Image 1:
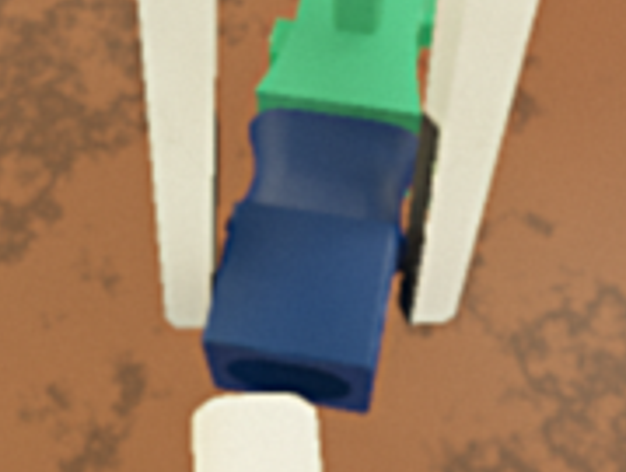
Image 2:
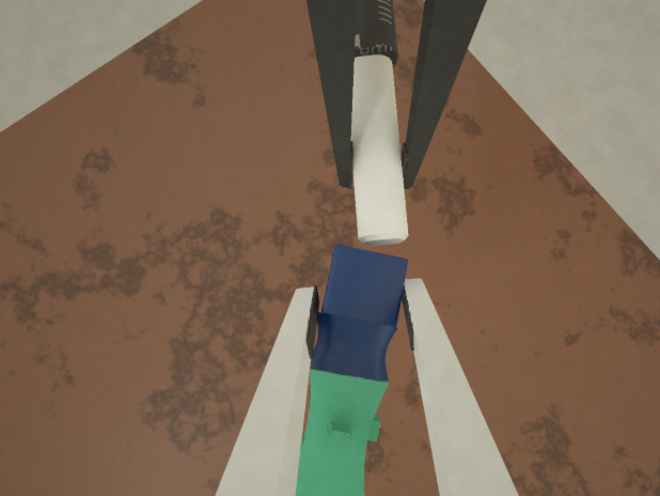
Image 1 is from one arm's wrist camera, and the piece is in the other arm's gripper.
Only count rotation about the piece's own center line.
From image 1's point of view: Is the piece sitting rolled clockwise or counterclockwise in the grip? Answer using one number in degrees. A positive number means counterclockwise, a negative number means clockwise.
9.5
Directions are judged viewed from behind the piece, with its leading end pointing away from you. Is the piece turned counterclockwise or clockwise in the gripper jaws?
Clockwise
